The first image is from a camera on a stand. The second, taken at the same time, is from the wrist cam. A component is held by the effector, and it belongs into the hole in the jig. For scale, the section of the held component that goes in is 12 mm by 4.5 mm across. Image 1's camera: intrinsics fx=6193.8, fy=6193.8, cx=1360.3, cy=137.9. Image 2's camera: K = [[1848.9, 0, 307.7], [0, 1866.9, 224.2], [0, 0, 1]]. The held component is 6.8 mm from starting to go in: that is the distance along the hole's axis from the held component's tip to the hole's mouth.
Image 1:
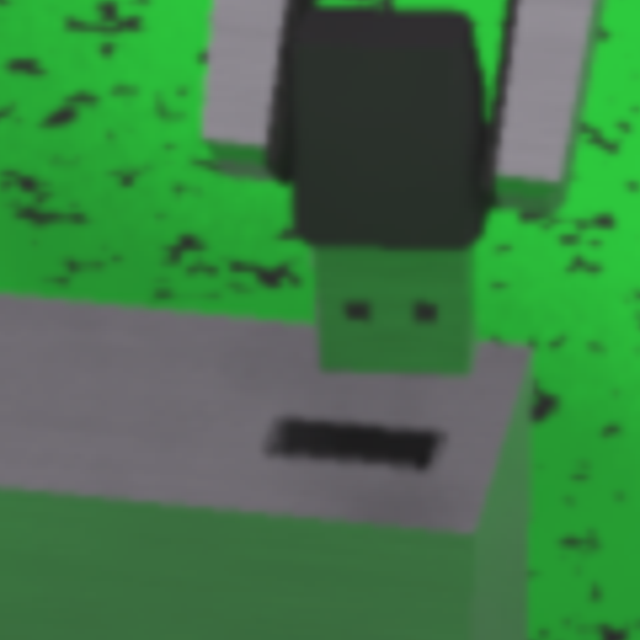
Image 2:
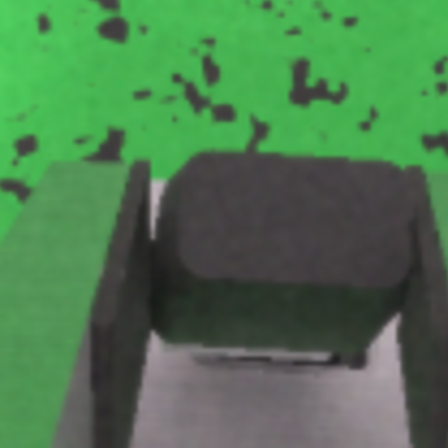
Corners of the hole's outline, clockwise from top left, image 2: (202, 288), (371, 302), (368, 370), (196, 356)
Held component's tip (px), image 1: (398, 362)
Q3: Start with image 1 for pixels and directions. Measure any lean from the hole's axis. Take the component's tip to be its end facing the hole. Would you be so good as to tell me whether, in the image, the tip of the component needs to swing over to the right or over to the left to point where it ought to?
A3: It needs to swing 3° over to the left.
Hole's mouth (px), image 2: (284, 329)
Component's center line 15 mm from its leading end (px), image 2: (269, 276)
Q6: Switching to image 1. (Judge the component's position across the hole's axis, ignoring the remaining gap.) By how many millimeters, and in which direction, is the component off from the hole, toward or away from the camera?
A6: 1.3 mm away from the camera
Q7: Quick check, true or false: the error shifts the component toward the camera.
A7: False
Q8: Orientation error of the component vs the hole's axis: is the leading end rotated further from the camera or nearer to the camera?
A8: Nearer
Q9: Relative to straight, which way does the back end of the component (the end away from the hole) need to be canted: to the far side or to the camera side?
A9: Camera side
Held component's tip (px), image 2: (246, 325)
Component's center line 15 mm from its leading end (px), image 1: (391, 192)
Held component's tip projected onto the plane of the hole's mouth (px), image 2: (242, 351)
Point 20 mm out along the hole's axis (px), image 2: (304, 242)
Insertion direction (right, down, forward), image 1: [-0.09, 0.86, 0.50]
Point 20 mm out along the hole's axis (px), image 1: (356, 228)
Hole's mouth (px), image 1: (355, 443)
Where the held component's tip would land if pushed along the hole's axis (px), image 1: (397, 434)
